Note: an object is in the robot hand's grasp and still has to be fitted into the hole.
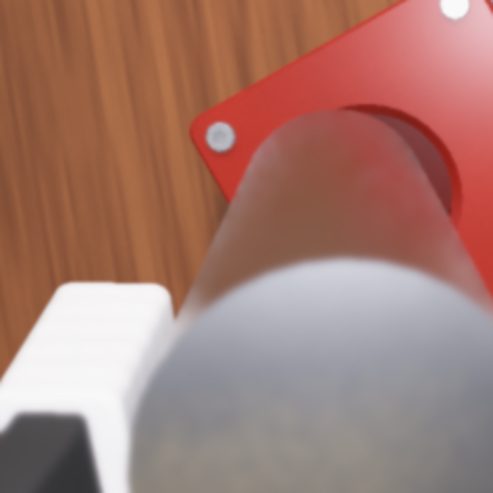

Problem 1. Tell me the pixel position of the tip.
(334, 200)

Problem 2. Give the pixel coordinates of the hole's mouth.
(367, 198)

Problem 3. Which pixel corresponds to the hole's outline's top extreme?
(367, 114)

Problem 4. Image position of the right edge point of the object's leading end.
(426, 198)

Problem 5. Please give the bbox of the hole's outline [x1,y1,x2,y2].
[285, 115, 450, 280]

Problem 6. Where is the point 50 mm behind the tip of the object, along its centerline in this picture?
(337, 278)

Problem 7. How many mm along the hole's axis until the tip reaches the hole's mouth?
Can't tell exactly when looking along the axis: roughly 14 to 36 mm. A look from the side would help.

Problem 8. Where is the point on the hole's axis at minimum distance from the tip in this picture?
(351, 220)

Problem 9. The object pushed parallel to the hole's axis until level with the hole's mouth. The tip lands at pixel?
(352, 180)

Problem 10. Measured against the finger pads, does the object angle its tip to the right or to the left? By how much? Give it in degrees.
left, 9 degrees

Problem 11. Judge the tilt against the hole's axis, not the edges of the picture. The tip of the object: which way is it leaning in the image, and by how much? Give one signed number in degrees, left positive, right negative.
9°

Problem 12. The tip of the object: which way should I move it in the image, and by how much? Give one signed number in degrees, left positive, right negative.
-9°

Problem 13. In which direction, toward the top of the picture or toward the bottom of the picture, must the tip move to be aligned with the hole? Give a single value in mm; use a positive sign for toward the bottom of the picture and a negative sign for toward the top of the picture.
3.3

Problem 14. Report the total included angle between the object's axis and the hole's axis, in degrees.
9 degrees
